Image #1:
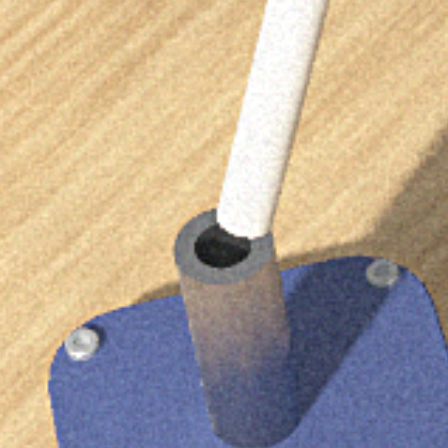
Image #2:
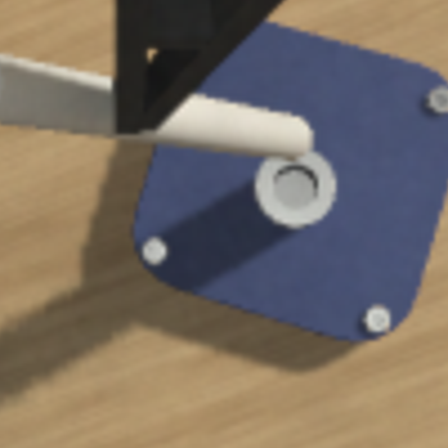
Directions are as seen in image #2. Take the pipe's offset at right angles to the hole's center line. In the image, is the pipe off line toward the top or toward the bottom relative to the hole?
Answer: Toward the top
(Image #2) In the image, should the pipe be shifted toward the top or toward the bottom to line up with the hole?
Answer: Toward the bottom
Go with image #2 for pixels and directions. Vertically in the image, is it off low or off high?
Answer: High
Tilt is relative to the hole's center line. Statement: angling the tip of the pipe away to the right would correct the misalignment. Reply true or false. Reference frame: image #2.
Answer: false
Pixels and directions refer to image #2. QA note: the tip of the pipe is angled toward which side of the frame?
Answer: Right
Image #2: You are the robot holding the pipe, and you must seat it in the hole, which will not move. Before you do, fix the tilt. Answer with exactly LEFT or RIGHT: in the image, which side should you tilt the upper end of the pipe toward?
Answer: RIGHT
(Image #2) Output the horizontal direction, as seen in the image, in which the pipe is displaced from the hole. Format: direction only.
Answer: left
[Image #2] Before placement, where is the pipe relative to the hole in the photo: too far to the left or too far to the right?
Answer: It's too far to the left.
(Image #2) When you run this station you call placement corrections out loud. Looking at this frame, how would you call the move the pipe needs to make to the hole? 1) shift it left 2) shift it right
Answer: 2
